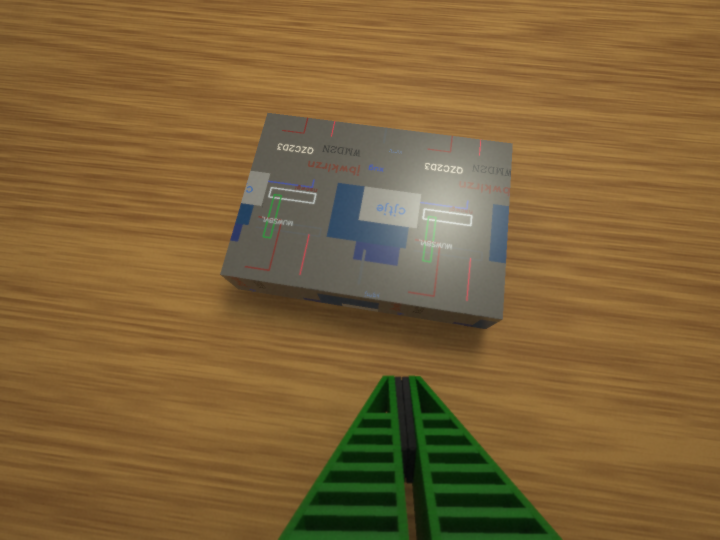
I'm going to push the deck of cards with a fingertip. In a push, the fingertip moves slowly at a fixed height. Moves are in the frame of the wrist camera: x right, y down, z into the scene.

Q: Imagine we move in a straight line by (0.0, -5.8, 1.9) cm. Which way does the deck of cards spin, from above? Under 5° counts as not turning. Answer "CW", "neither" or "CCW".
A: CCW

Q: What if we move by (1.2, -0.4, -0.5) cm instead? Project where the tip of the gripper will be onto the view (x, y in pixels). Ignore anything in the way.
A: (440, 385)

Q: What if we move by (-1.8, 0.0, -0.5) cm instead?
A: (345, 398)

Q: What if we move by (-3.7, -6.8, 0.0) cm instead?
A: (287, 184)
